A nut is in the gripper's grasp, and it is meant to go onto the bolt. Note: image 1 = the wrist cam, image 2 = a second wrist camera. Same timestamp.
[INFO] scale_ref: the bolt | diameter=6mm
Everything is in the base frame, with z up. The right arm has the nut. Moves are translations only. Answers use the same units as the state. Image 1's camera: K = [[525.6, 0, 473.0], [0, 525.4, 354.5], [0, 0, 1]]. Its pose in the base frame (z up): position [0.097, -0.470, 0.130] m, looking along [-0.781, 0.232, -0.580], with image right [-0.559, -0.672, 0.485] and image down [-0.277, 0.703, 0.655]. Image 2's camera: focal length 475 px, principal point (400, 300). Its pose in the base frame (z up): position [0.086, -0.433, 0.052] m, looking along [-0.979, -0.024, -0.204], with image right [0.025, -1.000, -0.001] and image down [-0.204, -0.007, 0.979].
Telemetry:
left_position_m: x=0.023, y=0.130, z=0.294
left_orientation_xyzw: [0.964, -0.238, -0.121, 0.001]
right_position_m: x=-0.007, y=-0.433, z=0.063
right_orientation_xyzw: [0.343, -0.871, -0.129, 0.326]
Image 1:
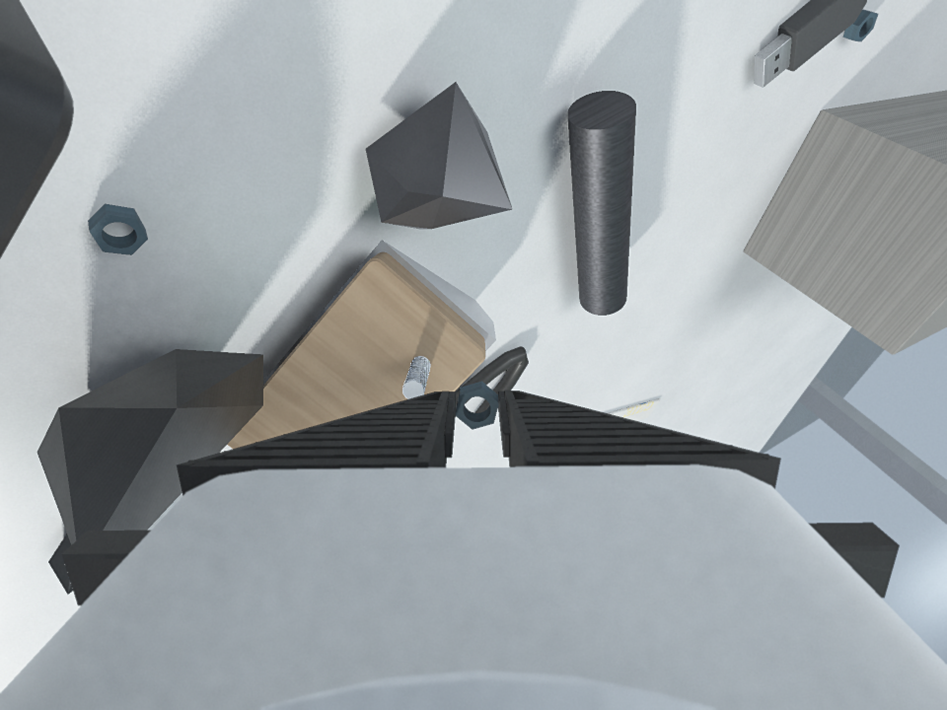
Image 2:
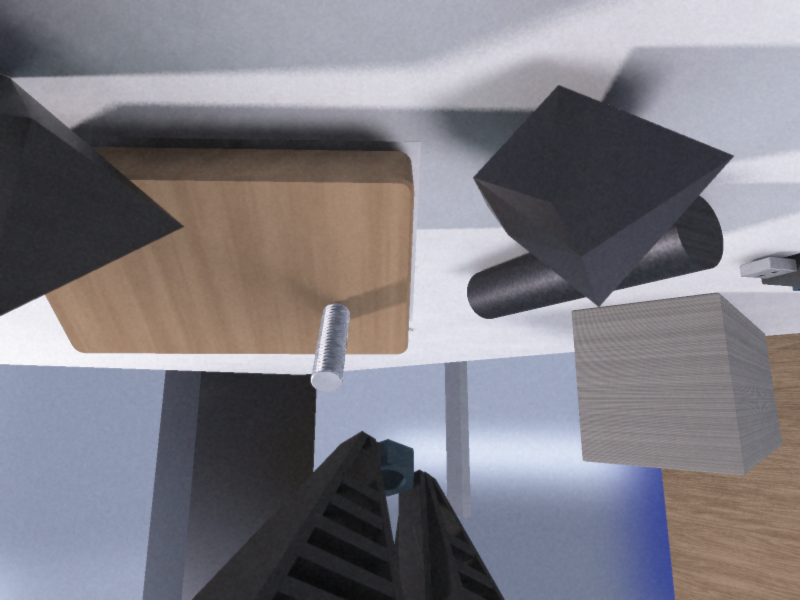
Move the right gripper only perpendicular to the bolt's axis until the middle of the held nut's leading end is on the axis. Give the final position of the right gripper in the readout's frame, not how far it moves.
x=0.002, y=-0.421, z=0.055
